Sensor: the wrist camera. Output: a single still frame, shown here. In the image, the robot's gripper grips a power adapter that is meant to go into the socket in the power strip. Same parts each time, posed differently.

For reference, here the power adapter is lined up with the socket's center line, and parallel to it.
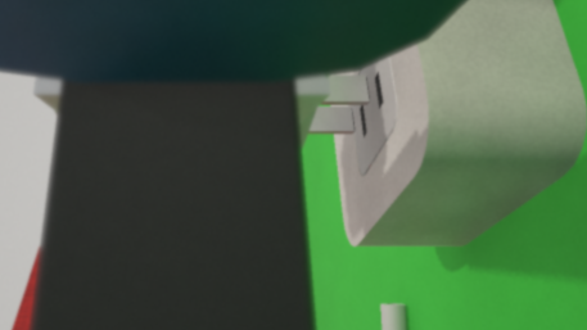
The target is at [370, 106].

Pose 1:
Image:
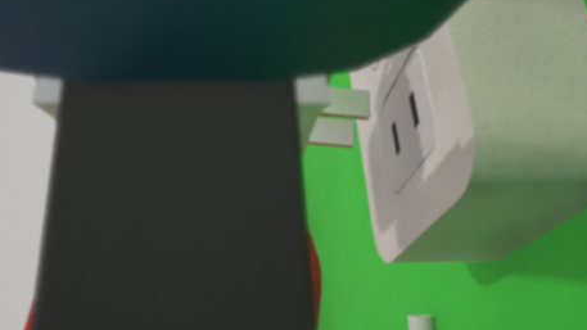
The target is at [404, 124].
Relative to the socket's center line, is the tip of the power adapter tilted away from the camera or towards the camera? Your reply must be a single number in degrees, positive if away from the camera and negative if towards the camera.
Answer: -3
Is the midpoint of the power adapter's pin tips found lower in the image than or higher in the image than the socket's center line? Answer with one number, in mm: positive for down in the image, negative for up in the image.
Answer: -1.0
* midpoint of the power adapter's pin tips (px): [361, 120]

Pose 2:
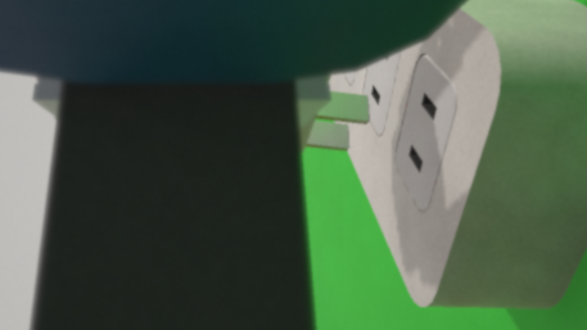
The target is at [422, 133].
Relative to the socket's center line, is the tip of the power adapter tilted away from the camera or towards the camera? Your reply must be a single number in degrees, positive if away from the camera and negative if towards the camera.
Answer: 2
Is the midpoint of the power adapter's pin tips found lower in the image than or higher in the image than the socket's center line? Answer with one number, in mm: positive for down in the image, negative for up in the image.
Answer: -1.5
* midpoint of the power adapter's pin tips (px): [358, 124]

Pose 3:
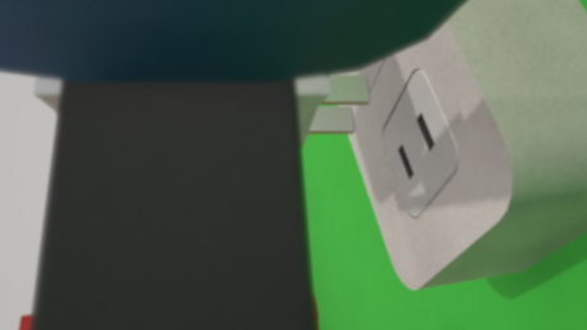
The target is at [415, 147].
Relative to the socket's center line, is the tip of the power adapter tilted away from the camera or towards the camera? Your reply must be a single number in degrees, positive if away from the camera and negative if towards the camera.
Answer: -5
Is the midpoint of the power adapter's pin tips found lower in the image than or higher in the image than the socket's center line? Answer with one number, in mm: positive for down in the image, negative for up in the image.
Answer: -10.6
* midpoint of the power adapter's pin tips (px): [360, 105]

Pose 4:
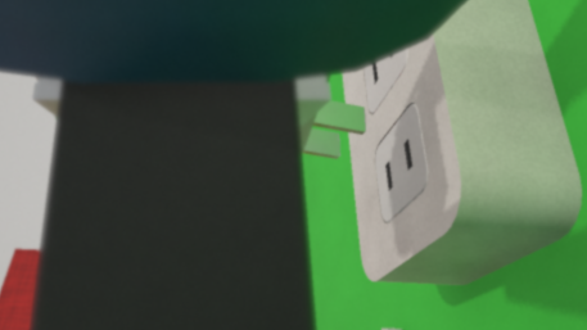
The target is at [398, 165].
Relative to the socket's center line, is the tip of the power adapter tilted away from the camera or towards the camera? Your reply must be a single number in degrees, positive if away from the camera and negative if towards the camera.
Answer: 7
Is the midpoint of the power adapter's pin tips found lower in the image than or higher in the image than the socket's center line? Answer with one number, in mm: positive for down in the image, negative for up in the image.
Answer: -7.0
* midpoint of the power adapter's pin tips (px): [351, 134]

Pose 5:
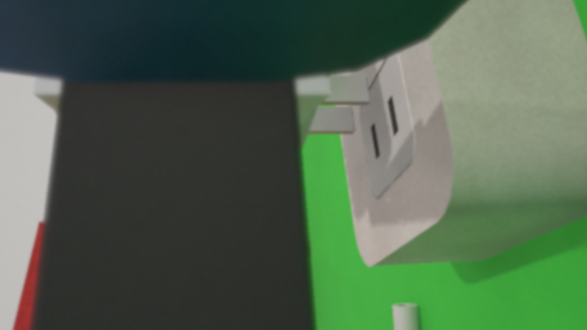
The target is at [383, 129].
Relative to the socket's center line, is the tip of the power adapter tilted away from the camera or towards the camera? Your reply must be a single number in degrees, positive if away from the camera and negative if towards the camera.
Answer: -1
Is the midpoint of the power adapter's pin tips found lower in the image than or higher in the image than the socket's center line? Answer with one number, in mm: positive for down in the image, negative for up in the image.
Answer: -5.1
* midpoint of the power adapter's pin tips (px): [360, 106]
